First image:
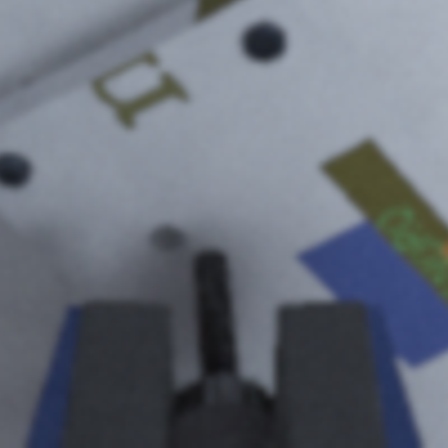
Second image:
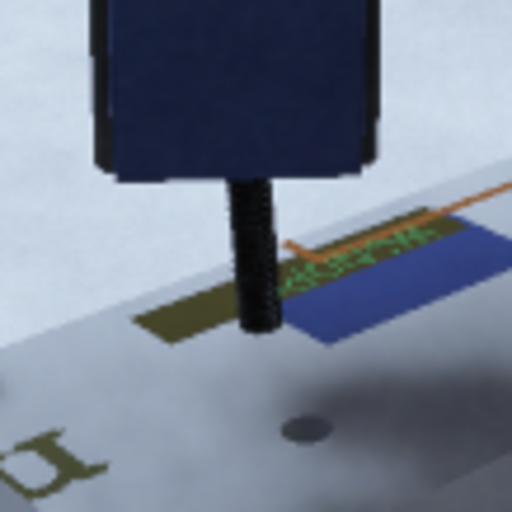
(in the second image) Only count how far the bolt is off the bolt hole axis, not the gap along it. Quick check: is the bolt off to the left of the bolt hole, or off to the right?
It's off to the left.

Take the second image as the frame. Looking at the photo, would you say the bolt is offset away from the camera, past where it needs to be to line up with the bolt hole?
Yes

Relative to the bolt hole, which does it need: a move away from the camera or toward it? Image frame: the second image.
toward

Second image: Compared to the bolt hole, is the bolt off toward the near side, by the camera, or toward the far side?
Toward the far side, 4.9 mm.
